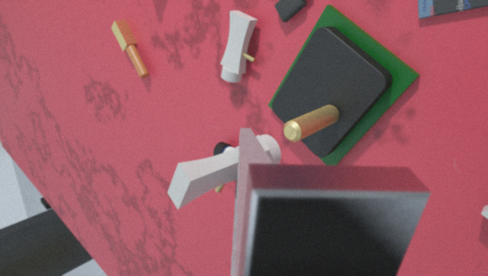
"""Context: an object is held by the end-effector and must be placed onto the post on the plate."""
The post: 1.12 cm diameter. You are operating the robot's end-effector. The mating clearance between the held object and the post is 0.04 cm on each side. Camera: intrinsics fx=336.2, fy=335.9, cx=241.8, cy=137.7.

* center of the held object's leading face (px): [268, 150]
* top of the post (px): [290, 132]
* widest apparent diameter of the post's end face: 15 px
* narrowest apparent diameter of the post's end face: 11 px
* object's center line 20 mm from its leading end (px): [235, 164]
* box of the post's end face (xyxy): [284, 125, 296, 139]
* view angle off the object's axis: 48.1°
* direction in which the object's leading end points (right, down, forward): [0.74, -0.25, 0.62]
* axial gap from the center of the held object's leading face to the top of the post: 23.1 mm
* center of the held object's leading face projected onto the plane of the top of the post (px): [297, 136]

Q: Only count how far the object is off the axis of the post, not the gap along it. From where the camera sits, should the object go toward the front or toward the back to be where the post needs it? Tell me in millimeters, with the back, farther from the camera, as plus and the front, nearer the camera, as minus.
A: +3.2 mm

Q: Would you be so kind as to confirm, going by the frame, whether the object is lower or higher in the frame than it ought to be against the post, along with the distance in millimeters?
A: Lower, 3.6 mm

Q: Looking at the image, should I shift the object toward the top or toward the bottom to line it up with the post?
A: Shift it toward the top of the image.

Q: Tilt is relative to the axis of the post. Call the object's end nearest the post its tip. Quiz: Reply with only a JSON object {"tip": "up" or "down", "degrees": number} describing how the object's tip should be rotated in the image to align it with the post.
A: {"tip": "up", "degrees": 3.0}

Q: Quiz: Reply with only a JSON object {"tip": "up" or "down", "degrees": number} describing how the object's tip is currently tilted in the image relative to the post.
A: {"tip": "down", "degrees": 3.0}

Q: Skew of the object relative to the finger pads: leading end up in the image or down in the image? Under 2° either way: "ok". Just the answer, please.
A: ok

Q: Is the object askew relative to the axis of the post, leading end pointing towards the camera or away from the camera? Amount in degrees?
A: 3.5° towards

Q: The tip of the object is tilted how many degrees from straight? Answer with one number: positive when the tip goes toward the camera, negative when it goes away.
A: +3.5°
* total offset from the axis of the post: 4.8 mm
